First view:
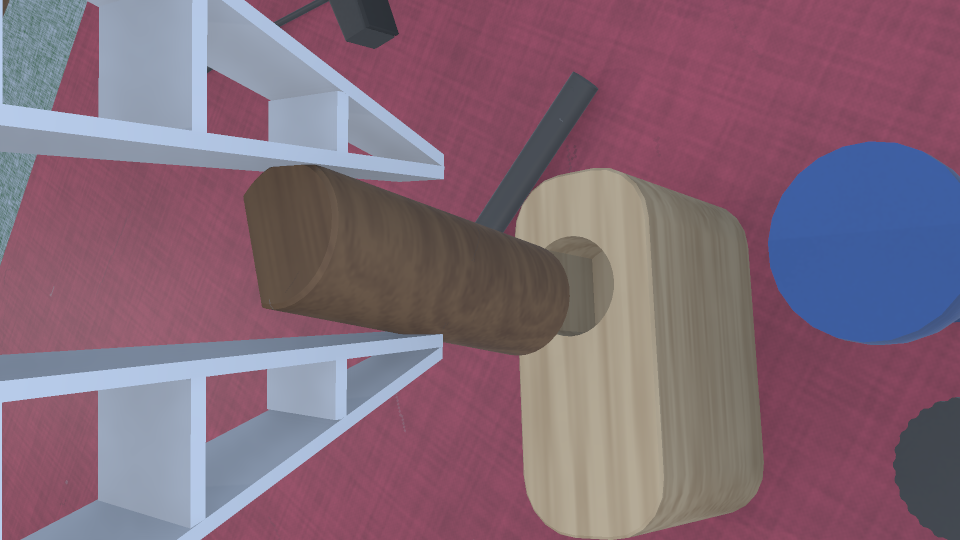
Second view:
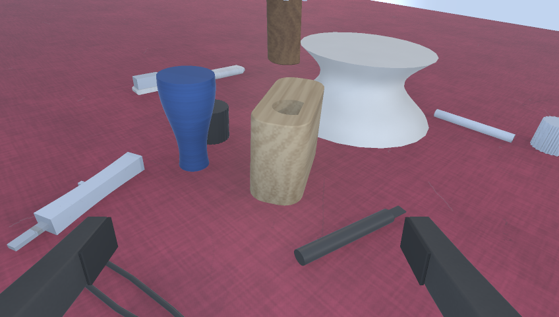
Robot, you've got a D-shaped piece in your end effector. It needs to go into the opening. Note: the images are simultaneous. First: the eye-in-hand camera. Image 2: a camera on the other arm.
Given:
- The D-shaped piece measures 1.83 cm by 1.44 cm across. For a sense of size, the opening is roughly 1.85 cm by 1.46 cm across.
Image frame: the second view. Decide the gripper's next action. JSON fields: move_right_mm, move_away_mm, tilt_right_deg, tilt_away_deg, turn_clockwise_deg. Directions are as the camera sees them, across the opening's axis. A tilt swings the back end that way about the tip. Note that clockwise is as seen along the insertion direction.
{"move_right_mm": 3.5, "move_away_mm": -5.4, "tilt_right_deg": 3, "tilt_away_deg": 4, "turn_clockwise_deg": 17}
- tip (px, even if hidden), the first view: (522, 299)
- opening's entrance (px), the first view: (569, 286)
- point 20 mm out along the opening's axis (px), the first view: (506, 276)
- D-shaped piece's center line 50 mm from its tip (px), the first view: (301, 238)
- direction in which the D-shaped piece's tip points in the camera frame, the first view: [0.57, 0.17, 0.80]
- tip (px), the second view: (287, 58)
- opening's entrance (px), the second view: (290, 106)
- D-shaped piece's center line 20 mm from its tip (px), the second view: (287, 13)
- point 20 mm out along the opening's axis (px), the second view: (294, 66)
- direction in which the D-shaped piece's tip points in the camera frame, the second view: [0.00, 0.81, 0.59]
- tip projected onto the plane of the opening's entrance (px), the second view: (283, 102)
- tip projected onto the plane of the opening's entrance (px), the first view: (592, 308)
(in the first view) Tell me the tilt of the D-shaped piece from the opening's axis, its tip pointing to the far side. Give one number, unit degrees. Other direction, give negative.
+1
